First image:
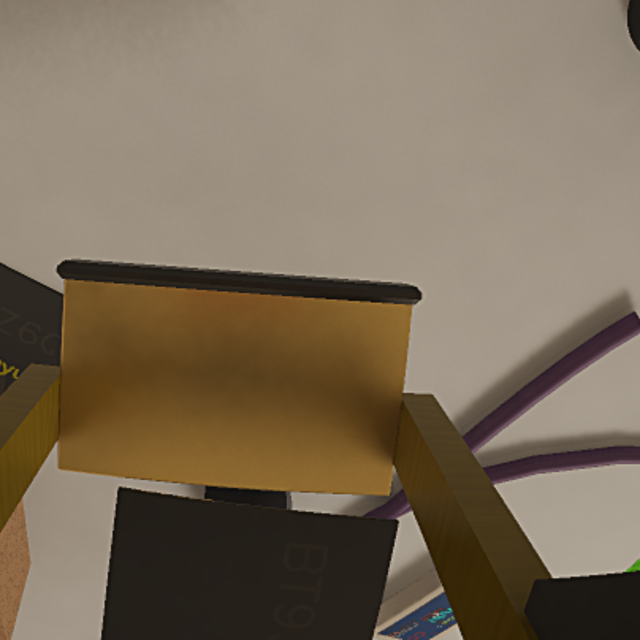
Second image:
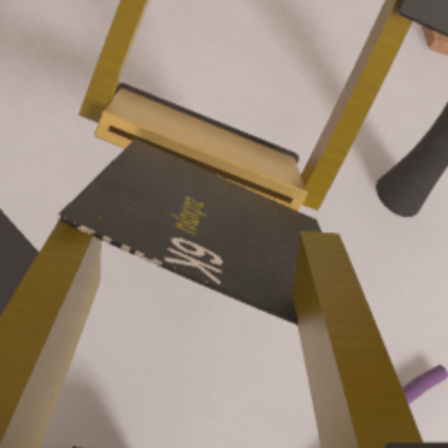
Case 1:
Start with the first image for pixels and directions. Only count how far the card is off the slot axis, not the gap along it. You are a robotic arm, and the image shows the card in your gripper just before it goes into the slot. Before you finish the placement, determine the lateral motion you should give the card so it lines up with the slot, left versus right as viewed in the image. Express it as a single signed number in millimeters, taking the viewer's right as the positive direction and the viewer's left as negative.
-7.4 mm
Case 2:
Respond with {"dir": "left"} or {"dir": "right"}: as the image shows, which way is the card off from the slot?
{"dir": "right"}
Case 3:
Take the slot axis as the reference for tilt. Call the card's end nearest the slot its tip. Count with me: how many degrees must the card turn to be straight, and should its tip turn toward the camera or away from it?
5.0 degrees, toward the camera.
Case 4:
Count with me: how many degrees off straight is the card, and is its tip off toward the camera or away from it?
5.0 degrees, away from the camera.
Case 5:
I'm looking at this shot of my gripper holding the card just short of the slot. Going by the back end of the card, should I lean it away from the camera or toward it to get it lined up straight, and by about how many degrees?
Away from the camera, 5.0°
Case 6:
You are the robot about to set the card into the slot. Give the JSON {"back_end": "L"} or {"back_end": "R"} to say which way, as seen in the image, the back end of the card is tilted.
{"back_end": "L"}
